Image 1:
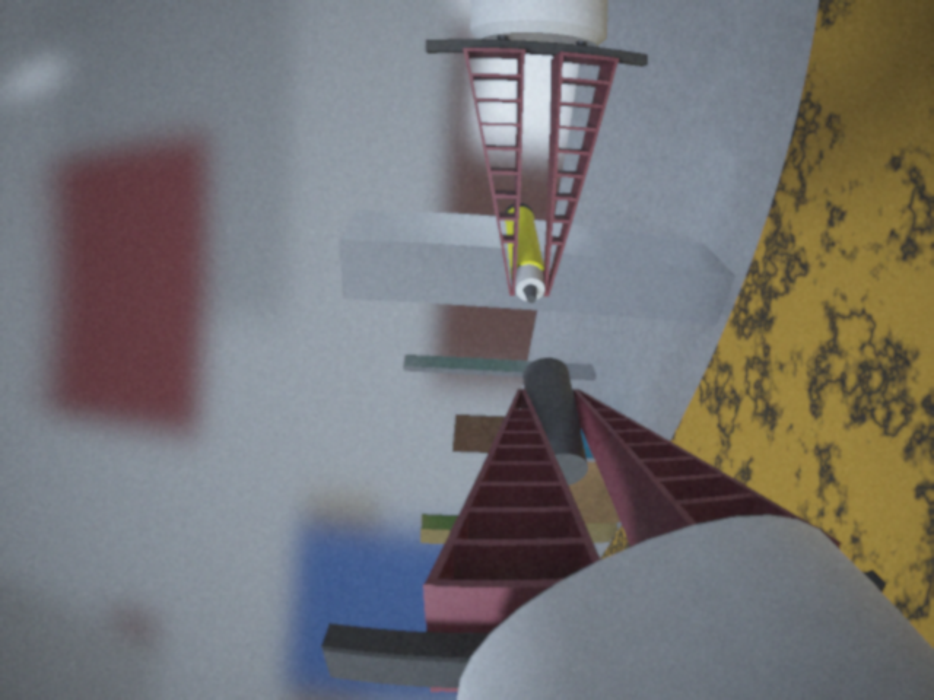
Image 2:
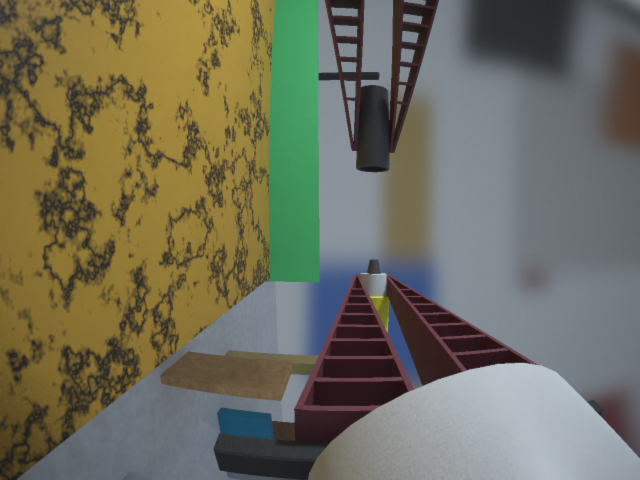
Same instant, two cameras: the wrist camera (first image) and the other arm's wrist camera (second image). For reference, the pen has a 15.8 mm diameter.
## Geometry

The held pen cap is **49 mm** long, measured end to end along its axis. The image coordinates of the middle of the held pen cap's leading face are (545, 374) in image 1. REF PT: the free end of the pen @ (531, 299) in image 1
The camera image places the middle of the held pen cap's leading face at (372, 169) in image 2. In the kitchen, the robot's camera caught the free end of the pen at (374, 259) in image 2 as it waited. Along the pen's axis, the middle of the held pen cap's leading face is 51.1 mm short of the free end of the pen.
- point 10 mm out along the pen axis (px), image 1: (533, 312)
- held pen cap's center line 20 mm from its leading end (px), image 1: (551, 410)
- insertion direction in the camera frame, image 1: [0.02, -0.71, 0.71]
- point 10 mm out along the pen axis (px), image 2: (374, 241)
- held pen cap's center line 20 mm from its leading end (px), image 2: (372, 135)
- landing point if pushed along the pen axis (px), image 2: (371, 259)
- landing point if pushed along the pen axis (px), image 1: (534, 298)
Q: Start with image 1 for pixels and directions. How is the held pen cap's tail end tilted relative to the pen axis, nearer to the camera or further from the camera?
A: nearer
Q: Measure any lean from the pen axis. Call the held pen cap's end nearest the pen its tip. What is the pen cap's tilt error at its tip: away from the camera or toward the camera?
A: The tip is off by 5° away from the camera.
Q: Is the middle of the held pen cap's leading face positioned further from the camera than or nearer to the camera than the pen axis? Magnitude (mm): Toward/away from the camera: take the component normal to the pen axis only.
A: nearer, 0.5 mm
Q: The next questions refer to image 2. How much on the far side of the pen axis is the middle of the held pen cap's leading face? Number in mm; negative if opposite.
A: -1.1
